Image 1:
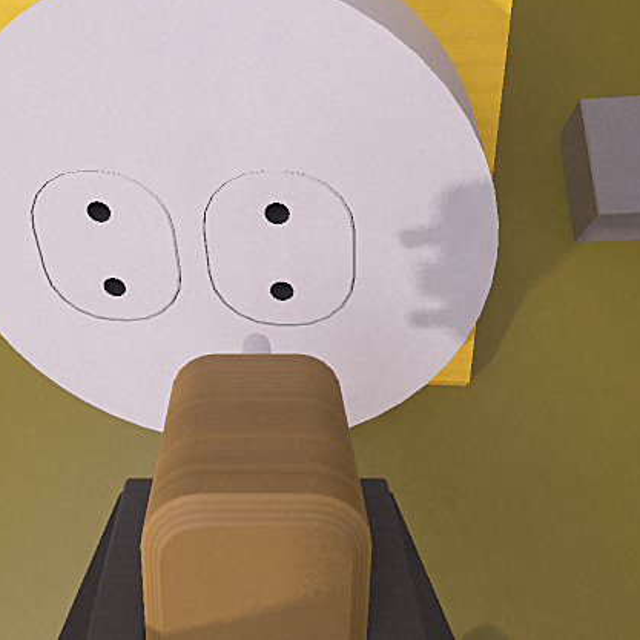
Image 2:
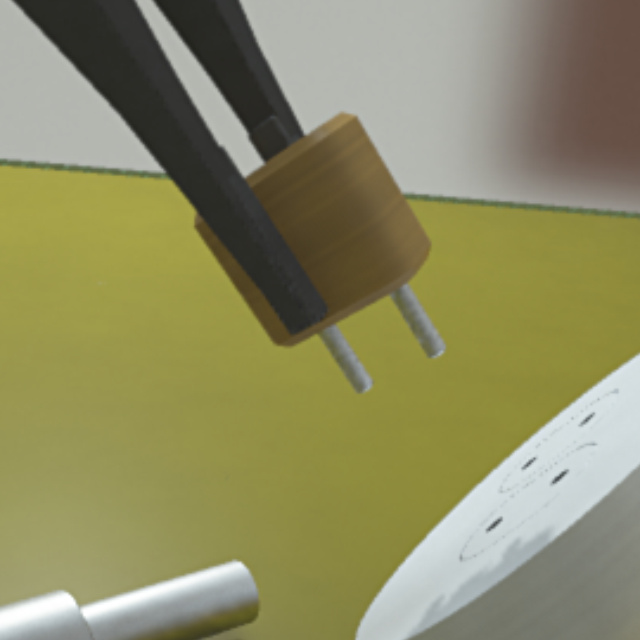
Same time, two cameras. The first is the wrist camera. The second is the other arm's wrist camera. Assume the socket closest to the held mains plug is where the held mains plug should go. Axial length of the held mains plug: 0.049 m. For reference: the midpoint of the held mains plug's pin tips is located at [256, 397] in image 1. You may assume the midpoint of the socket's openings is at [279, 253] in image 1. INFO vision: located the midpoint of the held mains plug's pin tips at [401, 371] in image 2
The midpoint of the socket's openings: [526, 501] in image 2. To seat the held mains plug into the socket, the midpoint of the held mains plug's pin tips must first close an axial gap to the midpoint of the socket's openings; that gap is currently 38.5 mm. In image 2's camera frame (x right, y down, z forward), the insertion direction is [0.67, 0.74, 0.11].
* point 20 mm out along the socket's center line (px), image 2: [464, 432]
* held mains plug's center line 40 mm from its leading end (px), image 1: [256, 590]
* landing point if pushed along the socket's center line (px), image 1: [280, 260]
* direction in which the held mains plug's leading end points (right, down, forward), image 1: [0.00, -0.31, 0.95]
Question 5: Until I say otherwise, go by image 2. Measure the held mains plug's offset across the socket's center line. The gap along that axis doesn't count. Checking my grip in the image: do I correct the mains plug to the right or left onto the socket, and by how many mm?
Right, 1.6 mm
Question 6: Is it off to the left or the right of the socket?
left
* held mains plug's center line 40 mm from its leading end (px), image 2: [293, 203]
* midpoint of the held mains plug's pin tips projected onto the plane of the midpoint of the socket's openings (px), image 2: [520, 506]
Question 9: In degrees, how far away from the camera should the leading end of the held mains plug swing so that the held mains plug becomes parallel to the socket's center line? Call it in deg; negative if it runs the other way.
-14
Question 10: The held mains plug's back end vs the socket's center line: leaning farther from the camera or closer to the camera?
closer
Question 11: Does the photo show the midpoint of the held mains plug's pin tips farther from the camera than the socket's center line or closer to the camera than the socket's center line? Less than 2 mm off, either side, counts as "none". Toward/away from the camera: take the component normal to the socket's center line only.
none
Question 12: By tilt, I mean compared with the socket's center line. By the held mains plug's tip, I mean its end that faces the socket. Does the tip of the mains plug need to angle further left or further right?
Further right
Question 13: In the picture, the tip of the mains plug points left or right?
left
